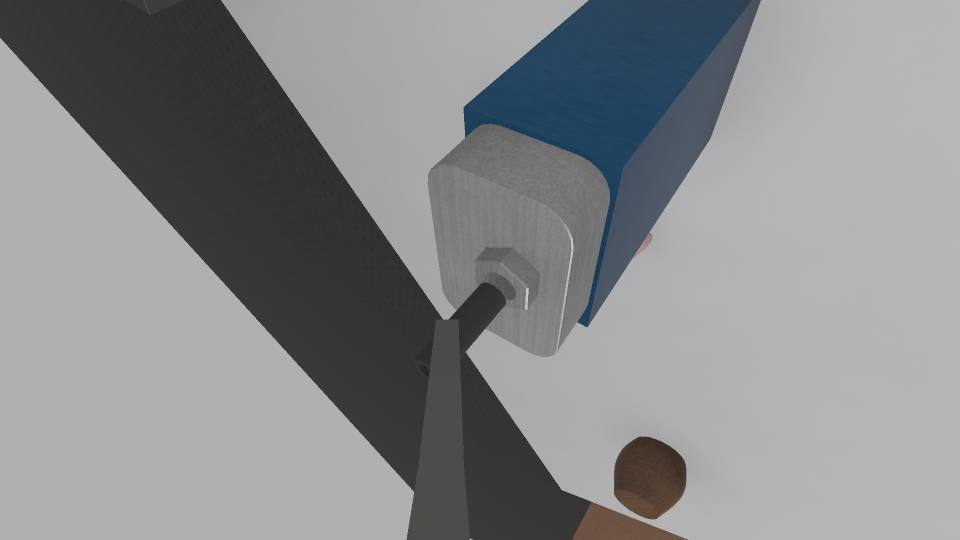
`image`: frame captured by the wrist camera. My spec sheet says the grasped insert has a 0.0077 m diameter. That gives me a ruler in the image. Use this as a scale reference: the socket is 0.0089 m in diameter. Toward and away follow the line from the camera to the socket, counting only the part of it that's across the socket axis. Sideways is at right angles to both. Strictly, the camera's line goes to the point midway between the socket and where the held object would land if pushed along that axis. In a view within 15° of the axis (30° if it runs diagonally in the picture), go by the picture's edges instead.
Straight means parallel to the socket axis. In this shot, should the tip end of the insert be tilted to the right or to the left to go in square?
It should be tilted to the left.
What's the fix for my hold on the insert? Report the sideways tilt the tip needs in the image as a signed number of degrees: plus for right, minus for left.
-2°
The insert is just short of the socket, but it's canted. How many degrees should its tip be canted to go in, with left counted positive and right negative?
+2°
